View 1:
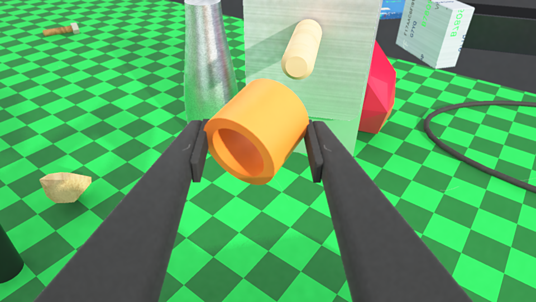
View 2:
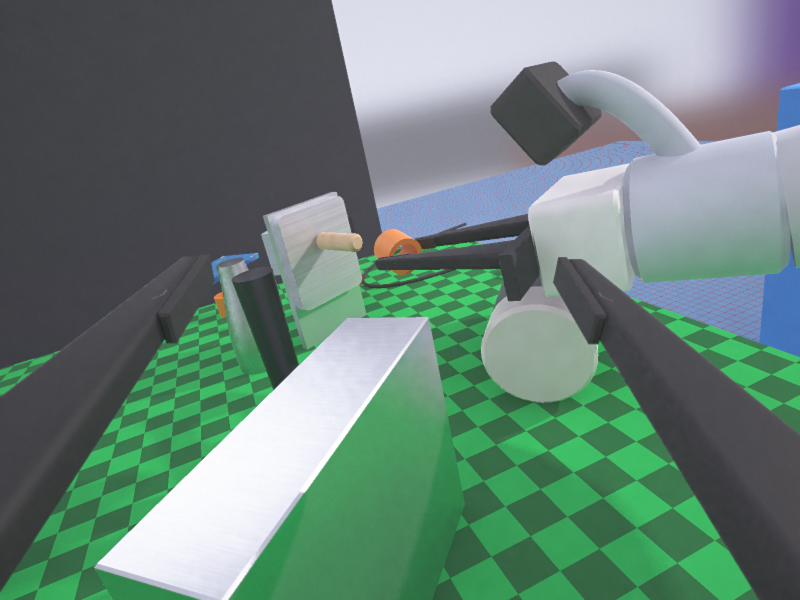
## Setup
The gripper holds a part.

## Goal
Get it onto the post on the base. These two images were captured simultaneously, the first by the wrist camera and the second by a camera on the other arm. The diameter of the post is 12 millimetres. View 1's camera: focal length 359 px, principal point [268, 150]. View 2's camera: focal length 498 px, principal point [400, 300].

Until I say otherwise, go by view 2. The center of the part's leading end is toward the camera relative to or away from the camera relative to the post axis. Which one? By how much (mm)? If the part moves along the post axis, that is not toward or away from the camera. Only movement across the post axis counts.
1.5 mm toward
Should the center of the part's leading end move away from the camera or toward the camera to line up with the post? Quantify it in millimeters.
1.5 mm away
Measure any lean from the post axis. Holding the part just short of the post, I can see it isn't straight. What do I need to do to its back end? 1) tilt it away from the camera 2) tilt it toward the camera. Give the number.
1
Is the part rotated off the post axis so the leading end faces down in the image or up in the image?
up
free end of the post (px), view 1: [296, 66]
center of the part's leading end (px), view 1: [275, 111]
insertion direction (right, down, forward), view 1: [0.20, -0.59, 0.78]
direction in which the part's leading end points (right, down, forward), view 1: [0.52, -0.63, 0.58]
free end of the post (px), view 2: [357, 243]
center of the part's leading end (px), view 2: [390, 246]
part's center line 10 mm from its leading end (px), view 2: [398, 251]
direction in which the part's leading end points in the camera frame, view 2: [-0.48, -0.39, 0.79]
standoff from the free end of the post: 31.7 mm
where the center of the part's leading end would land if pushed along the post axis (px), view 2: [355, 244]
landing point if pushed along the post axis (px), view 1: [291, 67]
